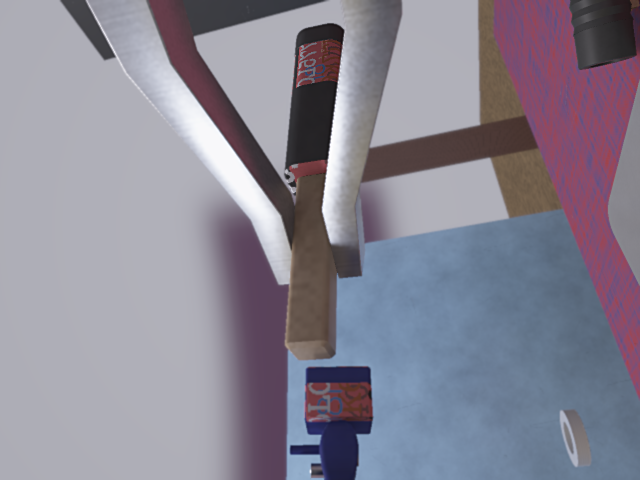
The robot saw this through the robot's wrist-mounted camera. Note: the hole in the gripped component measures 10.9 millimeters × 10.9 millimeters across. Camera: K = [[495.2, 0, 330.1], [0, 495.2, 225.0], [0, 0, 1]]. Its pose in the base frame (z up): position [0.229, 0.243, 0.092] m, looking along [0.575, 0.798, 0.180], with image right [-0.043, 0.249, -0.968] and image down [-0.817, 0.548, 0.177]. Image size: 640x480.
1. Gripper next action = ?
Swing the gripped component's back end 2.6 degrees away from the camera, pivoting on its leading end. Twist it 12.9 degrees counterclockwise, as seen from its back end. Shift the gripped component 0.7 cm left and 0.6 cm towards the camera. Then push it straight on.
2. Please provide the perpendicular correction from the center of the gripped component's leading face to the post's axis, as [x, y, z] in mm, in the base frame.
[0.3, -7.9, 4.6]
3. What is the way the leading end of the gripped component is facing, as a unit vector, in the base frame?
[1.00, 0.04, -0.03]
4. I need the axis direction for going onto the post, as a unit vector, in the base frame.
[1.00, 0.00, -0.06]
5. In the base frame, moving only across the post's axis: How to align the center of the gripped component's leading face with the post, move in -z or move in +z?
+z
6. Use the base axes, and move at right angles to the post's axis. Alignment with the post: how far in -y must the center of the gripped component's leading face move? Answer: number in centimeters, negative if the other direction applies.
+0.8
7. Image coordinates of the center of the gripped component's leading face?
(338, 377)
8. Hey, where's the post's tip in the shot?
(310, 353)
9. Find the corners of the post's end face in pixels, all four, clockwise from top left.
(288, 348), (323, 346), (332, 358), (299, 360)
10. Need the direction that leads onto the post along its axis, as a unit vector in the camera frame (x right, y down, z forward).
[0.02, -0.83, 0.56]
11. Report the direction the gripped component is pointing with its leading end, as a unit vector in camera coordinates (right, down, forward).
[0.00, -0.80, 0.60]
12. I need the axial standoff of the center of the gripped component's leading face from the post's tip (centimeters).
0.3
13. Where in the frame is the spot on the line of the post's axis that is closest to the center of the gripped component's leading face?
(310, 367)
